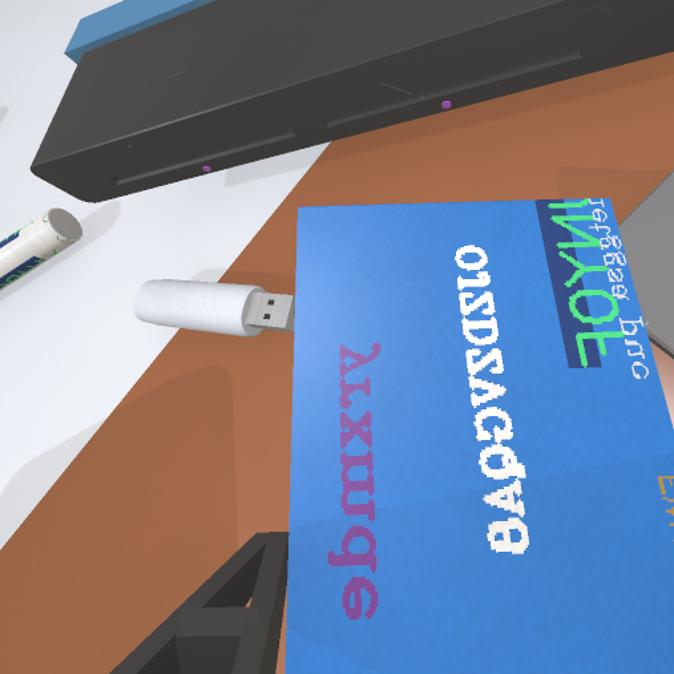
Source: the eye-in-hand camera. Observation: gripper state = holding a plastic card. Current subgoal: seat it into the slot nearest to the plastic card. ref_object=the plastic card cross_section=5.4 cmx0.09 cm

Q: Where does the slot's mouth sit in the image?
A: [442, 90]
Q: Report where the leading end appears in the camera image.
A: [455, 202]
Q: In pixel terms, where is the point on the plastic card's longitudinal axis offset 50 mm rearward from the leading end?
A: [499, 560]
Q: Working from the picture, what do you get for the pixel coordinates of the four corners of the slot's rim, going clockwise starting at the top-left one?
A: [327, 120], [575, 50], [575, 56], [330, 124]
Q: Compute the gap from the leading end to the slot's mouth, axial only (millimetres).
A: 29.8 mm
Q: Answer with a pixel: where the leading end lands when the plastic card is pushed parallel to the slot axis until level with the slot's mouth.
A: [437, 80]
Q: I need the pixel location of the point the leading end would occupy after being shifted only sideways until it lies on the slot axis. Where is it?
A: [459, 211]
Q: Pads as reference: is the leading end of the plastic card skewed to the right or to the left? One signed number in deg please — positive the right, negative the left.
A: -2.1
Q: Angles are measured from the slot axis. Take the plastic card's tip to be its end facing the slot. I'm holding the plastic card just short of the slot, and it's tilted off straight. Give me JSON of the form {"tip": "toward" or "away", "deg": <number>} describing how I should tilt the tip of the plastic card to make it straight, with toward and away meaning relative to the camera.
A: {"tip": "away", "deg": 8.0}
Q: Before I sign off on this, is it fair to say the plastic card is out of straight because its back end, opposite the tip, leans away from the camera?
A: Yes
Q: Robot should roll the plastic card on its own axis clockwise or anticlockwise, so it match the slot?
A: anticlockwise
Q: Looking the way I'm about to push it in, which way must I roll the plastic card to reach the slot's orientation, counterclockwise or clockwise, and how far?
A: Counterclockwise, 21.4°.
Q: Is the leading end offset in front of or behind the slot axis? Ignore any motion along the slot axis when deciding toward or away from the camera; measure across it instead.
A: in front
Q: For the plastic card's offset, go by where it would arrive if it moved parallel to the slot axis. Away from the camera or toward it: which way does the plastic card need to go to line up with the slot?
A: away
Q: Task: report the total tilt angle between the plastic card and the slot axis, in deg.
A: 8.0°
